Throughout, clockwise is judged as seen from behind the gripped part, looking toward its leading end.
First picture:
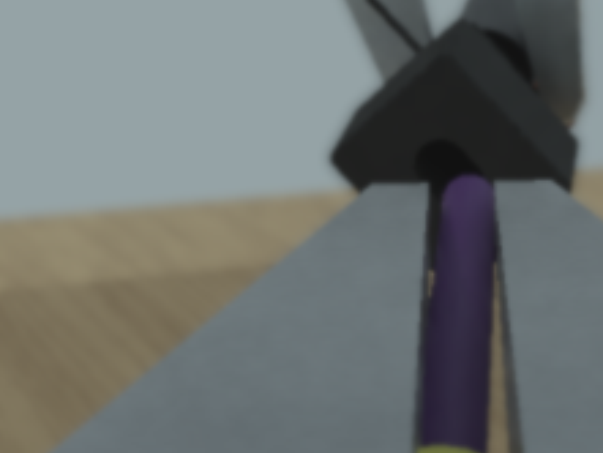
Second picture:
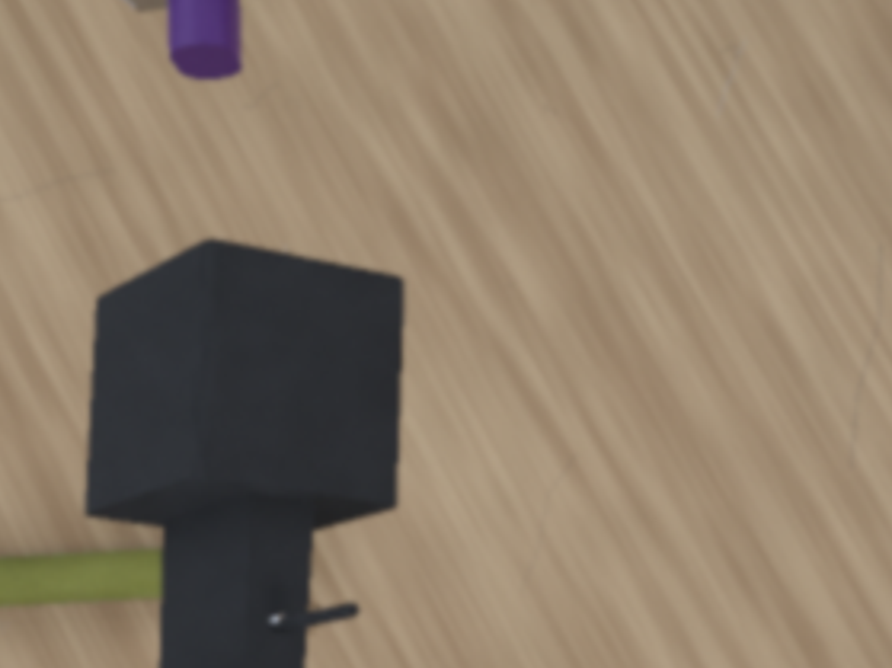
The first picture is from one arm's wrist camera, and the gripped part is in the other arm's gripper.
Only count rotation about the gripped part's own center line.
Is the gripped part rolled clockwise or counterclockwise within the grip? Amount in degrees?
28° clockwise
